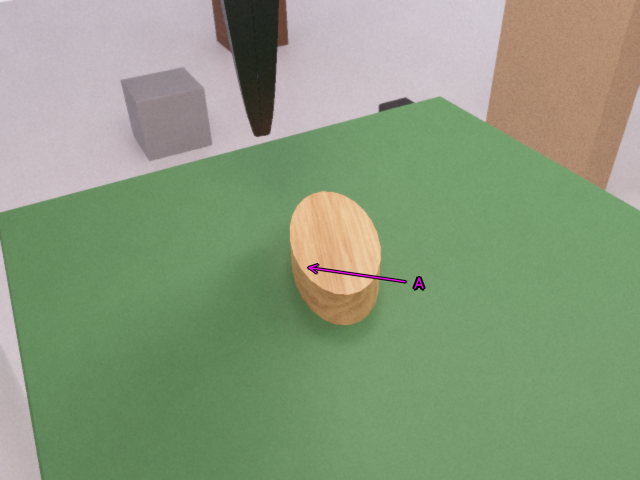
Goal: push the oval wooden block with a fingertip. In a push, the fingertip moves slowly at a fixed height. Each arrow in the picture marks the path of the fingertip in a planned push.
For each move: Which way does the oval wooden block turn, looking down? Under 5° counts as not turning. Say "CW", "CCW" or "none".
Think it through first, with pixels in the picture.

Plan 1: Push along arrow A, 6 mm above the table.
Center of mass: (334, 252)
Path: (405, 281) to (309, 267)
Looking along the push, its line passes 12 mm left of the center of mass.
Pushing on the left turns it clockwise.
Answer: CW
